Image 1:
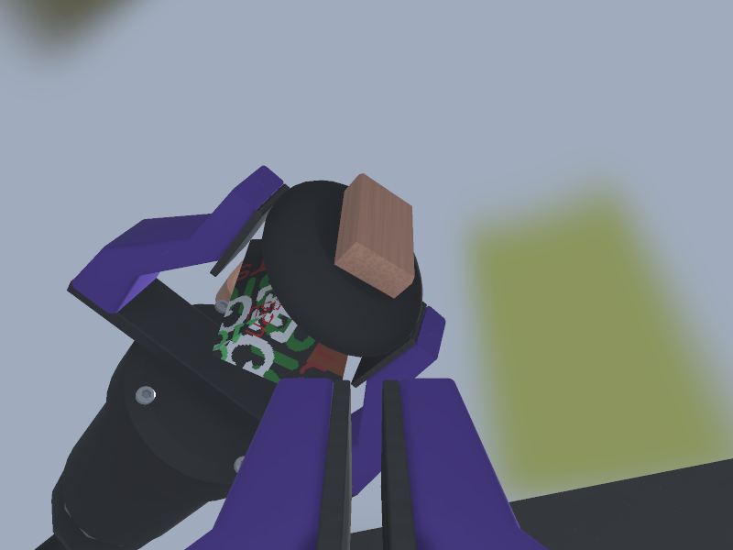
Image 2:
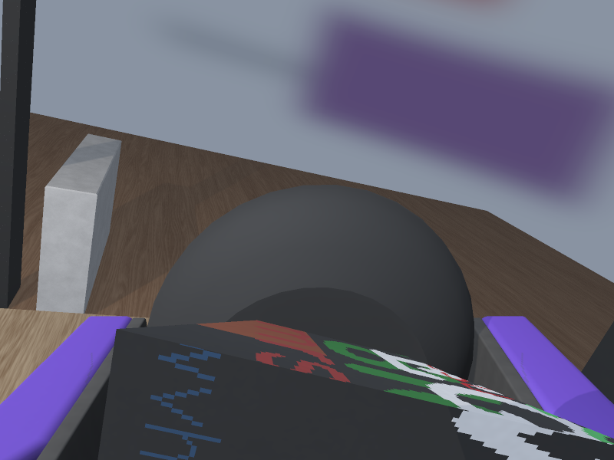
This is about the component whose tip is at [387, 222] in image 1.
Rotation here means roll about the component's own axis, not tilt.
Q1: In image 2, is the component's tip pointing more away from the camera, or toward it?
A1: away
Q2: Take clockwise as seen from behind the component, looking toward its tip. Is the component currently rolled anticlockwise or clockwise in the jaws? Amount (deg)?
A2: clockwise, 16.2°
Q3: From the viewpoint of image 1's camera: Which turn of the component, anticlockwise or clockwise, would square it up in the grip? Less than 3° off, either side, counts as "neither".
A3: clockwise
